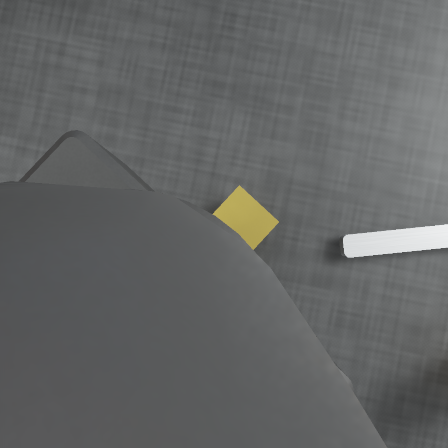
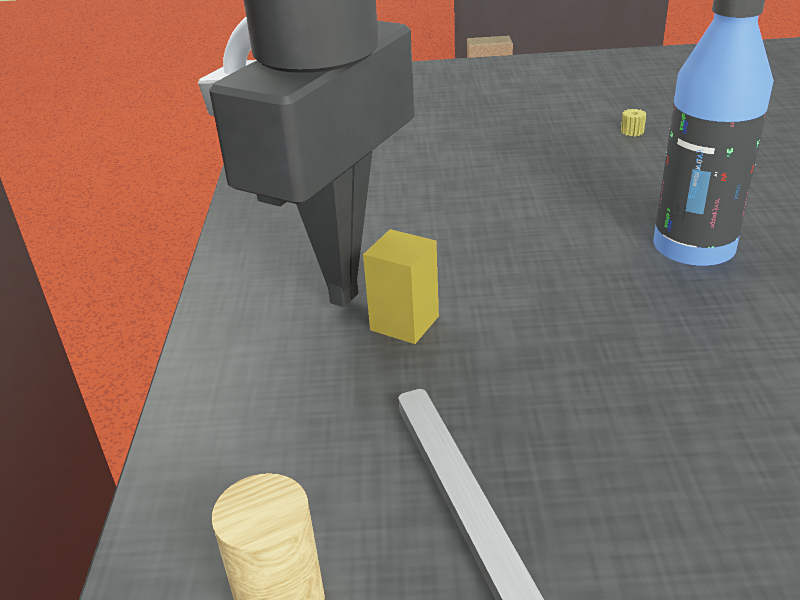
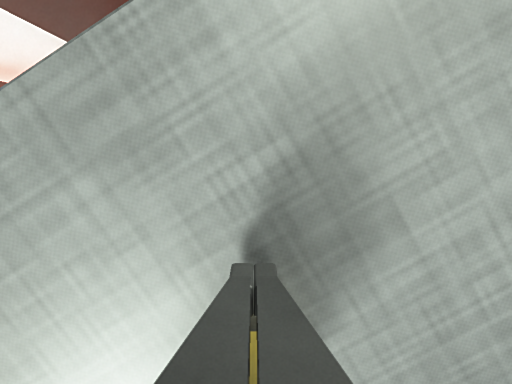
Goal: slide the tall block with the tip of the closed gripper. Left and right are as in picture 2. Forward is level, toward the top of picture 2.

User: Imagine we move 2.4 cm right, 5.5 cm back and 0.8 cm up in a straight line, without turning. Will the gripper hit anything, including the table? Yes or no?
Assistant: Yes
